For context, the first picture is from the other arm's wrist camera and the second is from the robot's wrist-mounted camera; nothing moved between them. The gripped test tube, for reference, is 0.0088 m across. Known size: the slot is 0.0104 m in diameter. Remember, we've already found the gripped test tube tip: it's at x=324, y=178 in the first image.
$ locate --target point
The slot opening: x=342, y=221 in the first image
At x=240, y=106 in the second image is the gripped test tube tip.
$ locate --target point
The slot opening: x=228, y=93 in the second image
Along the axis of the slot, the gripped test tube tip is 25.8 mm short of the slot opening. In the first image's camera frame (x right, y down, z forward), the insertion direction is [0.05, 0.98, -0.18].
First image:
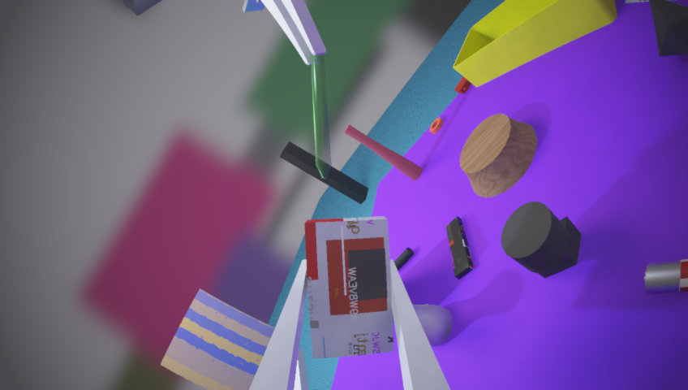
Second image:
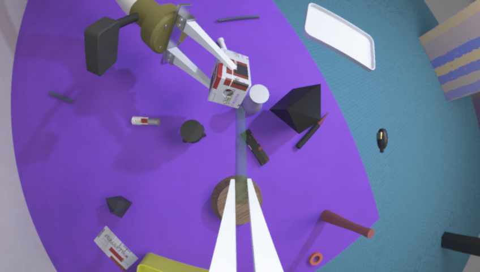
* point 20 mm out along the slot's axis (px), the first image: x=340, y=183
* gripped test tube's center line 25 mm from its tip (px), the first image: x=322, y=137
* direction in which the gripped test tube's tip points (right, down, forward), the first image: [0.08, 0.99, -0.15]
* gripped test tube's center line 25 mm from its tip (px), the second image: x=240, y=125
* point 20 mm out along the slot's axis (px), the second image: x=227, y=105
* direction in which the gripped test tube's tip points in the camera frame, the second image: [-0.01, -0.77, 0.64]
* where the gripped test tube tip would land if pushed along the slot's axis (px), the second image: x=239, y=90
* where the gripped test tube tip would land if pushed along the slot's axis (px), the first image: x=326, y=223
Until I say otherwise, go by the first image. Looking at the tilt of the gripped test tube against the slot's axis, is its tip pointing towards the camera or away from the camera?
away
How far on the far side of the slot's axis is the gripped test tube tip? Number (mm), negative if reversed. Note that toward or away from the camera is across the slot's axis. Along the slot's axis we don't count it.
10.3
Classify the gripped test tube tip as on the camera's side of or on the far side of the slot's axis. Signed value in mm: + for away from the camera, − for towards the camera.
10.3
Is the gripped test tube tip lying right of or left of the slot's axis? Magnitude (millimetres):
8.8 mm left
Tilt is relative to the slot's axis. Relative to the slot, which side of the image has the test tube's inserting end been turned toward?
Right
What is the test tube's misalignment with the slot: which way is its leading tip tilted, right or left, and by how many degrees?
Right, 2 degrees
